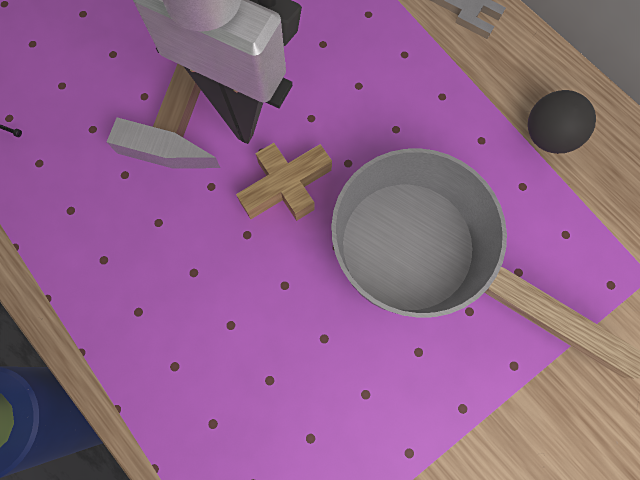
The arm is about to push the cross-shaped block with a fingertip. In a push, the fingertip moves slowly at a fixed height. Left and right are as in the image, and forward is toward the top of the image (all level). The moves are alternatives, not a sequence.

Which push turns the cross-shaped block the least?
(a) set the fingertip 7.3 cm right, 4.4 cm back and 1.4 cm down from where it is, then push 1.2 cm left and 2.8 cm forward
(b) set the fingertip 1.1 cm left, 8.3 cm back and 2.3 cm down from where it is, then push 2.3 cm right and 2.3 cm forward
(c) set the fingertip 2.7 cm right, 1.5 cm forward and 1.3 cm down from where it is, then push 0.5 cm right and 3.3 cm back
(b)

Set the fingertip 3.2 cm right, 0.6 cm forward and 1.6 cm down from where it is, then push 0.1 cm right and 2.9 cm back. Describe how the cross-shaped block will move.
It slides, and turns counterclockwise by about 15° (seen from above).

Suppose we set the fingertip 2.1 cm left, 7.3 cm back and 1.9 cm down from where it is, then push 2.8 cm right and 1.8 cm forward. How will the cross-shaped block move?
It slides along with almost no turn.

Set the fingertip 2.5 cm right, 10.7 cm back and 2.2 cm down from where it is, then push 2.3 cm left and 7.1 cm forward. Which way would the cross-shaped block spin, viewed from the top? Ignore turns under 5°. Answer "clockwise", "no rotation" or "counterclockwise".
clockwise

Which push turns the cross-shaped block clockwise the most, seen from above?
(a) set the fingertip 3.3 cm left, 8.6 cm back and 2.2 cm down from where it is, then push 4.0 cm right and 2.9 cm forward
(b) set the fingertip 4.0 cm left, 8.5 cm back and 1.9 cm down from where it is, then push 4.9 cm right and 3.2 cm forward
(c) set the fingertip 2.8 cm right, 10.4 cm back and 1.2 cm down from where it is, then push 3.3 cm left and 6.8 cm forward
(c)
